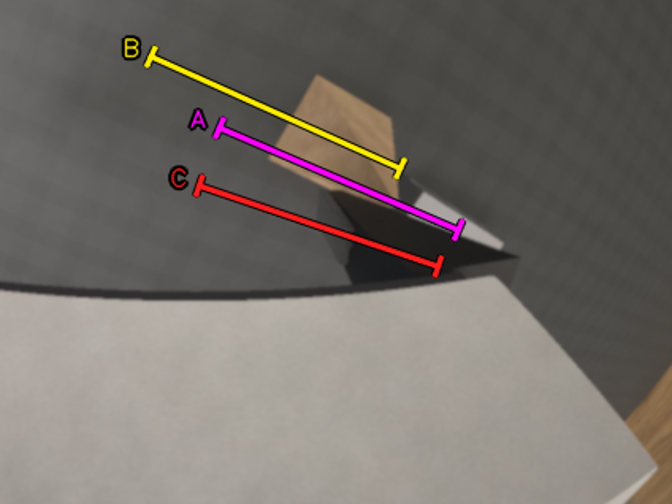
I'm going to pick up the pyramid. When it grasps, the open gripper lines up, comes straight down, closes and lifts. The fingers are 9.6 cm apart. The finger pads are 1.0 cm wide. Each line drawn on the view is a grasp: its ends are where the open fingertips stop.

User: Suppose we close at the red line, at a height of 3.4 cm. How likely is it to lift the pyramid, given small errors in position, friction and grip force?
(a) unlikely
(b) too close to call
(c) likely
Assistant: a
